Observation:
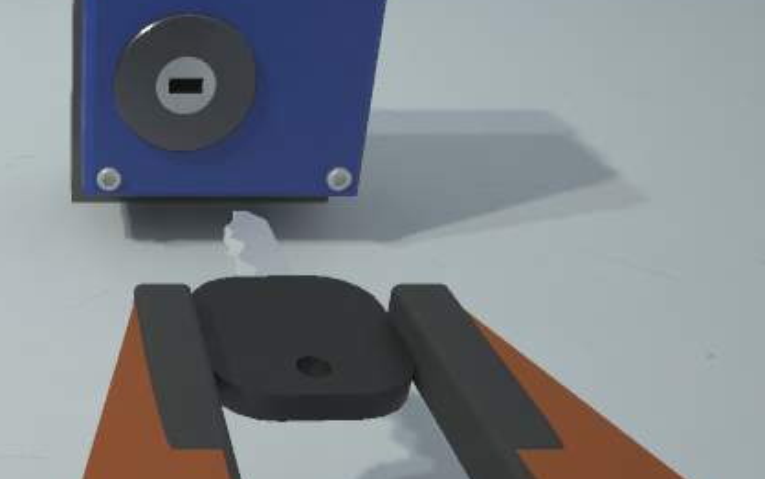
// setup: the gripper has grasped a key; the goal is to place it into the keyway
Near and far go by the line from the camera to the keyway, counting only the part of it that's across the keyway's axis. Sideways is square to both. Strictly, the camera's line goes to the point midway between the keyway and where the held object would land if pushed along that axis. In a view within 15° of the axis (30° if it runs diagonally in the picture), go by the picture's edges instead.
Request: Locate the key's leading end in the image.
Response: [239, 219]
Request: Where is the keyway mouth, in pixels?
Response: [185, 85]
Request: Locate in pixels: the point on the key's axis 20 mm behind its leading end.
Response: [271, 290]
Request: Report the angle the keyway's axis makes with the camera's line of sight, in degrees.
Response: 20
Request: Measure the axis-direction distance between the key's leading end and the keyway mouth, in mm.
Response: 62.4
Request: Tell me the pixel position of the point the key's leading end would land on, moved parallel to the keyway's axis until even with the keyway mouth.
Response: [185, 89]
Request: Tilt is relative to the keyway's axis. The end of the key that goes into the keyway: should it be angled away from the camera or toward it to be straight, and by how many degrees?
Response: Away from the camera, 3°
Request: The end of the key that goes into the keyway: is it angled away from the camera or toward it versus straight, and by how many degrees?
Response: Toward the camera, 3°
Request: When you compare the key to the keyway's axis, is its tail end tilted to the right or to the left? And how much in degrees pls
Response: 1° right
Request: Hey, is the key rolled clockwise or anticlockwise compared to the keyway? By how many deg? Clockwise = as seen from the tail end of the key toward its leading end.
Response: 0°
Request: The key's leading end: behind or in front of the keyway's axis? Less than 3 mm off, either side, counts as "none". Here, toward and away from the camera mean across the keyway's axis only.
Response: none
